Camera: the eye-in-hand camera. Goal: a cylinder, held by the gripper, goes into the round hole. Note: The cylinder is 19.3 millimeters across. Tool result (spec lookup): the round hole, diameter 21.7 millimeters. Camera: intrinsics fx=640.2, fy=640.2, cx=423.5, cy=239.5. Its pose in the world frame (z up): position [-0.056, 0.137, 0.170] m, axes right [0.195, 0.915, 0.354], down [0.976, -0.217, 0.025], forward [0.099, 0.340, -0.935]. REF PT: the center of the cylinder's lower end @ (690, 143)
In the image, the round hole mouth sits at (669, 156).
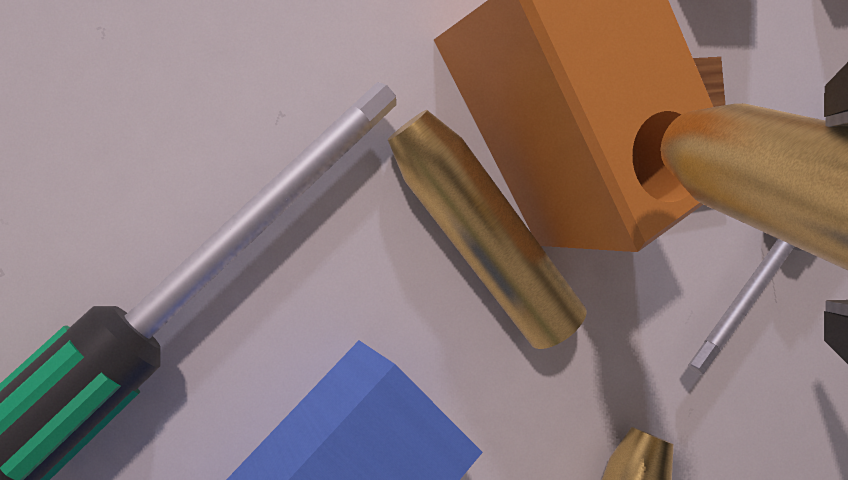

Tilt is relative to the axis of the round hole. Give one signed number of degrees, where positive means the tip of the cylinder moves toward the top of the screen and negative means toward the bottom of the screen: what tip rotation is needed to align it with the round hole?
-17

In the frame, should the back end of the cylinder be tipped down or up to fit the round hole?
up

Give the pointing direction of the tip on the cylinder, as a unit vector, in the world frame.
[-0.29, 0.17, -0.94]

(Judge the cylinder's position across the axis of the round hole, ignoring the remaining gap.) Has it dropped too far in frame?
No

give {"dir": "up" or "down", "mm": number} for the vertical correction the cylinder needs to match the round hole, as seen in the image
{"dir": "down", "mm": 2}

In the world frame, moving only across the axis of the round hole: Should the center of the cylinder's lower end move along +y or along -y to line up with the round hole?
+y

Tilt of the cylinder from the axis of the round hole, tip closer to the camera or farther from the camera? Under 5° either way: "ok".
Farther

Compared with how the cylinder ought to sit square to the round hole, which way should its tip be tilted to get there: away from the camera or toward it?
Toward it

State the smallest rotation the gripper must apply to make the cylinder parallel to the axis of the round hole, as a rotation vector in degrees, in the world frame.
[-10, -17, 0]

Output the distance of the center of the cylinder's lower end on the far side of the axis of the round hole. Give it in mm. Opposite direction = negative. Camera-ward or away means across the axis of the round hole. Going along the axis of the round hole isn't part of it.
-14

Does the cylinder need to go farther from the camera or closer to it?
Farther from the camera, by 14 mm.
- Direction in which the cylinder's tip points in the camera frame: [-0.24, -0.34, 0.91]
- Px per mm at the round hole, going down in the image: 4.2
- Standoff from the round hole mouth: 22 mm
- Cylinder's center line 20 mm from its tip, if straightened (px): (778, 130)
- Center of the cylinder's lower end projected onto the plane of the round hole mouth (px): (619, 154)
